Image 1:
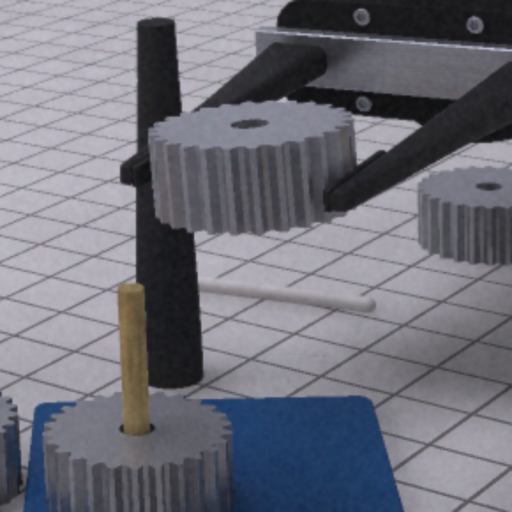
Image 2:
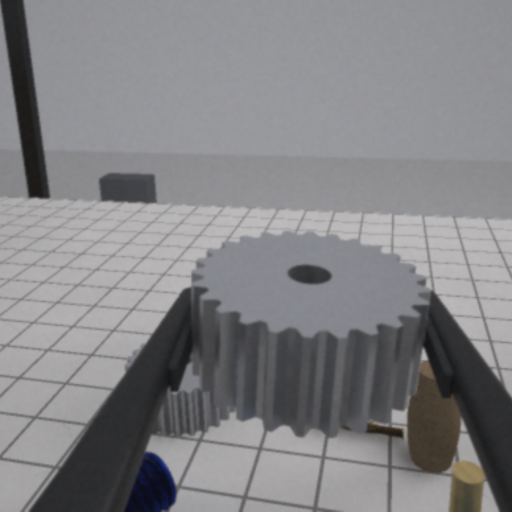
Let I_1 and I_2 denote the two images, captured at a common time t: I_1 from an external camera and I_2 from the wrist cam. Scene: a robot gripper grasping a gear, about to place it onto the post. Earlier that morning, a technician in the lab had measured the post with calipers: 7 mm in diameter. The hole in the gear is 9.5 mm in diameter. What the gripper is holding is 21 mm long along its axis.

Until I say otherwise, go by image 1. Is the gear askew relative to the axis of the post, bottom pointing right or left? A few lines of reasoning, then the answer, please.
Bottom at (256, 206)
20 mm back along its center line: (249, 127)
If it were straight, that would be at (254, 128)
The difference has a component of 4.3 px left
At about 4.13 px/mm, that's 4.3 / 4.13 = 1.0 mm
Its top leans asin(1.0 / 20) = 3° that way, so its bottom points right
=> right
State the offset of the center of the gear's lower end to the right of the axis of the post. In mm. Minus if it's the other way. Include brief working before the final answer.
Bottom at (256, 206), post at (130, 287)
Gap along the axis ≈ 27.5 mm
Pushed straight on, it lands at (260, 311)
Its miss has a component of 128.8 px right
Scale that way ≈ 3.95 px/mm
Offset = 128.8 / 3.95 = 32.6 mm
=> 32.6
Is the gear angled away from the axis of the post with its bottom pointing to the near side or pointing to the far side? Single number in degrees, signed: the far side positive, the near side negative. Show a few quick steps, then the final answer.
Bottom at (256, 206)
20 mm back along its center line: (249, 127)
If it were straight, that would be at (254, 128)
The difference has a component of 1.1 px to the far side
At about 1.13 px/mm, that's 1.1 / 1.13 = 1.0 mm
Its top leans asin(1.0 / 20) = 3° that way, so its bottom points to the near side
=> -3
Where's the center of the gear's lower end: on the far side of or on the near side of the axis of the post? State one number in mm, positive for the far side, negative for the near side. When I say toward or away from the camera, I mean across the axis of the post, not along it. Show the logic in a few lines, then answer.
Image 1: bottom at (256, 206), post at (130, 287)
Image 2: bottom at (303, 359), post at (468, 471)
Let g be the gap along the axis, d the offset away from image 1's camera, and s the offset to the right in image 1
s ≈ 32.6 mm
In image 1 it looks 18.9 mm out along the axis: 0.94 g + 0.35 d - 0.01 s = 18.9
In image 2 it looks 14.5 mm out along the axis: 0.76 g - 0.45 d - 0.46 s = 14.5
Solving: g = 27.5 mm, d = -19.0 mm
=> -19.0
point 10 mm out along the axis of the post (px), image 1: (128, 251)
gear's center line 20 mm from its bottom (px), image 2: (309, 278)
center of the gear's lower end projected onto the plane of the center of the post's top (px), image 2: (303, 460)
